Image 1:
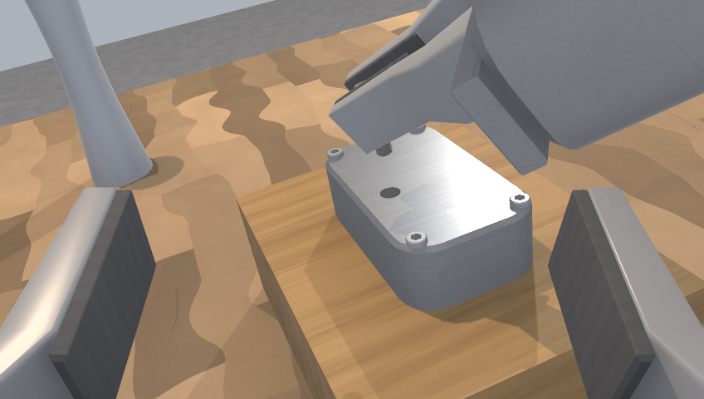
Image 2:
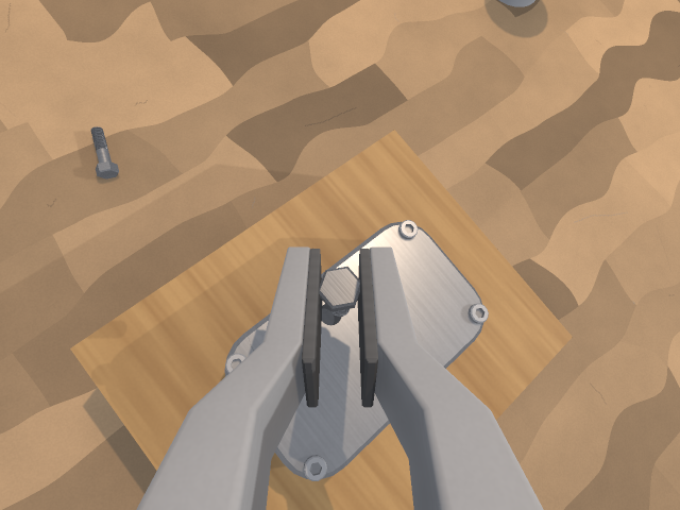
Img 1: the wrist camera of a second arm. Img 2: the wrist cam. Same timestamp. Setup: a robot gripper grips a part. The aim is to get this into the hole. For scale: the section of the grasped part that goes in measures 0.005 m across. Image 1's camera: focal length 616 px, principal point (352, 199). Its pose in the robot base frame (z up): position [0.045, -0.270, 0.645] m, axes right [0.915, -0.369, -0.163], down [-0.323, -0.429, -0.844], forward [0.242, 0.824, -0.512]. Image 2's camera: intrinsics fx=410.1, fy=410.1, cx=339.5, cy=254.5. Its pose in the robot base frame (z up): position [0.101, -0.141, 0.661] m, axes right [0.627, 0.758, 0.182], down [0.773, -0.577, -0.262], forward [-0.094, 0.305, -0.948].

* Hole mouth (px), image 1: (390, 192)
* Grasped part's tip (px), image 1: (384, 151)
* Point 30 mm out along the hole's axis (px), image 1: (376, 101)
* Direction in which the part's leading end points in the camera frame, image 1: [0.24, 0.73, 0.64]
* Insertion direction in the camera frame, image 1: [0.16, 0.84, 0.51]
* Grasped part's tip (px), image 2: (340, 307)
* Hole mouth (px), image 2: (330, 313)
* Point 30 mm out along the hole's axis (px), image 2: (353, 295)
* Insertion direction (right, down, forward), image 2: [-0.18, 0.26, 0.95]
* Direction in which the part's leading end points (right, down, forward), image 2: [0.00, 0.30, 0.95]
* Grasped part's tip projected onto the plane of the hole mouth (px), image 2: (330, 314)
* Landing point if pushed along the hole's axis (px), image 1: (390, 192)
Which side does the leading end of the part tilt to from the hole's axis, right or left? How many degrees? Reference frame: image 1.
Right, 5.1°
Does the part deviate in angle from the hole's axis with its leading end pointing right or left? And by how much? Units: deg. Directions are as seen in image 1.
Right, 5.1°
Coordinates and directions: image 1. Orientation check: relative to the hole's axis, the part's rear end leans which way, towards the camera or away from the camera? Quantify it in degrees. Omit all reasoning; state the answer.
Towards, 9.3°
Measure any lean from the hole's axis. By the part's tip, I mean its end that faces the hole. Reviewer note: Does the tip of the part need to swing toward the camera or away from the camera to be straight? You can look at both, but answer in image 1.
The tip needs to swing 9.3° toward the camera.
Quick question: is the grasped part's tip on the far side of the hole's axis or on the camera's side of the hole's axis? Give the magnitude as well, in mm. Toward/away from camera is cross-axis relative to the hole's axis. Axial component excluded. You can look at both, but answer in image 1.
0 mm
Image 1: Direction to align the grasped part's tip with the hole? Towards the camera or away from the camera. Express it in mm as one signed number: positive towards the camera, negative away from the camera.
0
